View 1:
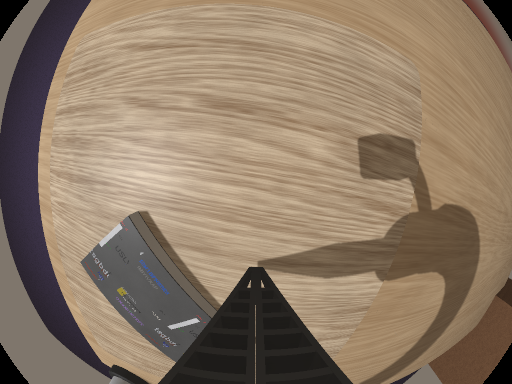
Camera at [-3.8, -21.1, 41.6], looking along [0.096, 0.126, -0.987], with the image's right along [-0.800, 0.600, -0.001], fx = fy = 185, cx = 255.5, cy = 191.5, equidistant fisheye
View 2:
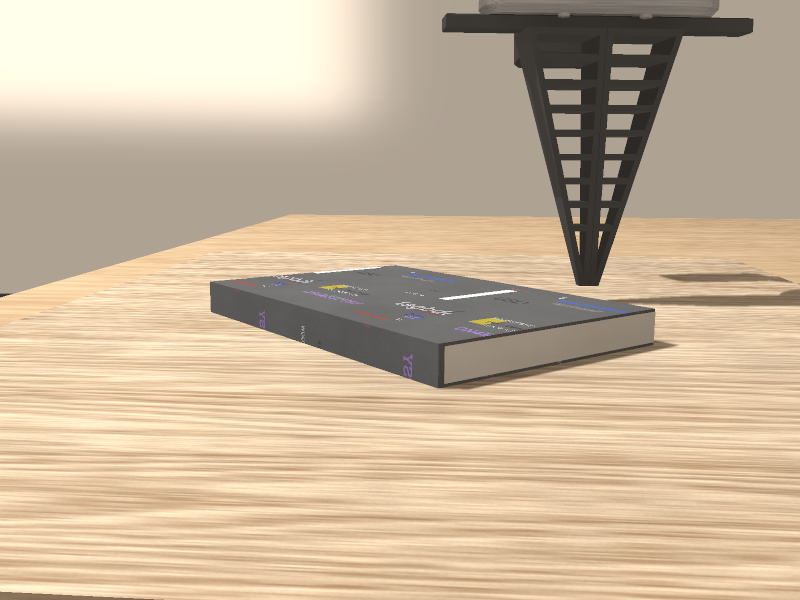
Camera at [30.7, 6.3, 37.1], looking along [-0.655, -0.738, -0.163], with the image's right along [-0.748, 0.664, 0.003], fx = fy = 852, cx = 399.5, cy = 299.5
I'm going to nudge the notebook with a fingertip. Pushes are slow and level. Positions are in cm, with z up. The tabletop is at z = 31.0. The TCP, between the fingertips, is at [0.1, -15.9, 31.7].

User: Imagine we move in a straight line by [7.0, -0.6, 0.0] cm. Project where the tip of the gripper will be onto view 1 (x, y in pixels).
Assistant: [178, 304]

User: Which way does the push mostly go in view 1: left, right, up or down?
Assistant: left

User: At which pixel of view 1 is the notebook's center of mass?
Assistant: [157, 310]

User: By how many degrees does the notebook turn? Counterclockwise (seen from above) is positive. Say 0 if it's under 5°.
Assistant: 0
